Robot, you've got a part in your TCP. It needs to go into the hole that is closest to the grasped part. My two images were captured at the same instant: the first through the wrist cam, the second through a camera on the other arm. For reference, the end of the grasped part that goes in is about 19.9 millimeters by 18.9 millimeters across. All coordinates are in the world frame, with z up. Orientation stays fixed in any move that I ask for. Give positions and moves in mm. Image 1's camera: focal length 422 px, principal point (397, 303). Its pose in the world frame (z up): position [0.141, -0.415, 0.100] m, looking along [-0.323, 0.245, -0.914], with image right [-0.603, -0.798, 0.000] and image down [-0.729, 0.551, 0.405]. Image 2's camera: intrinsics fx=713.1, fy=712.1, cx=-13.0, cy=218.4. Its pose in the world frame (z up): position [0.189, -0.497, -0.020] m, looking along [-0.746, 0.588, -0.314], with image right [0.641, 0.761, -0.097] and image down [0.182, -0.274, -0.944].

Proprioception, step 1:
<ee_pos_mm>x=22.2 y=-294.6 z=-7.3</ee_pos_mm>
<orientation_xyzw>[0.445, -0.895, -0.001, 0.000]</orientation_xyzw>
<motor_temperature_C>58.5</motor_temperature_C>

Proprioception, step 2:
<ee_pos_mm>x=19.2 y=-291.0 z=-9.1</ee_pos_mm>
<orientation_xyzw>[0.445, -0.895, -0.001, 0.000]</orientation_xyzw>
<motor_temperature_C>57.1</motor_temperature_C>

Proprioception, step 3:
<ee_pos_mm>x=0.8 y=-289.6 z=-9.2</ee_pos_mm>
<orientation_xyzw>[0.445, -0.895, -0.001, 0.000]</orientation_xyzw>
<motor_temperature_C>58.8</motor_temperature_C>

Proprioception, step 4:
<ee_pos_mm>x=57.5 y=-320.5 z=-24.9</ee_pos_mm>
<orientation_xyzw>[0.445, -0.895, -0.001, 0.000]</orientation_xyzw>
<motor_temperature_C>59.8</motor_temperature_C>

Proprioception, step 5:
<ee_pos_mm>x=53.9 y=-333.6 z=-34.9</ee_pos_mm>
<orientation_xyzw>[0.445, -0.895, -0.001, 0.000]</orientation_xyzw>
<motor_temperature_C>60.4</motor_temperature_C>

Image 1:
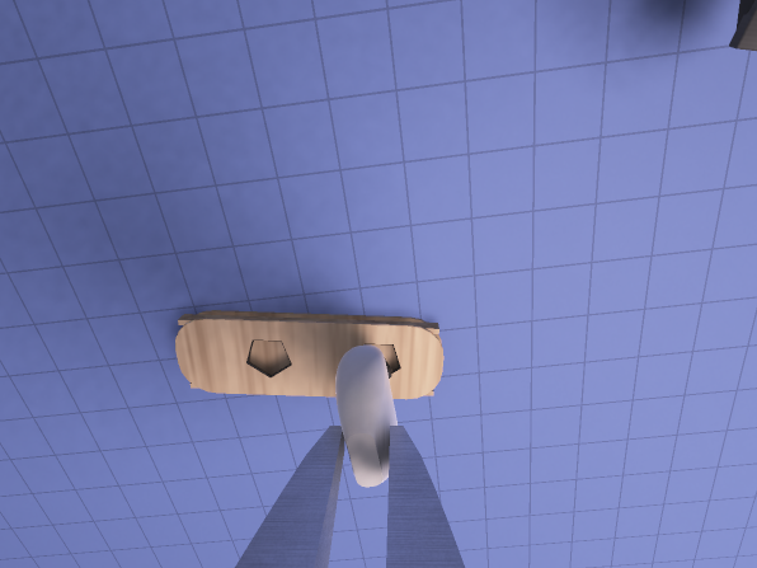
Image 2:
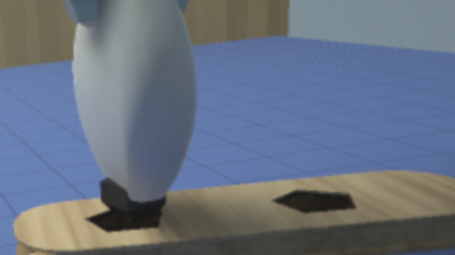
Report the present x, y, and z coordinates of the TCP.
x=53.9 y=-333.6 z=-34.9
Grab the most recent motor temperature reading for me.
60.4 C
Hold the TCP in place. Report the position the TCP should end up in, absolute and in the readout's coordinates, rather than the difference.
x=53.9 y=-333.6 z=-34.9
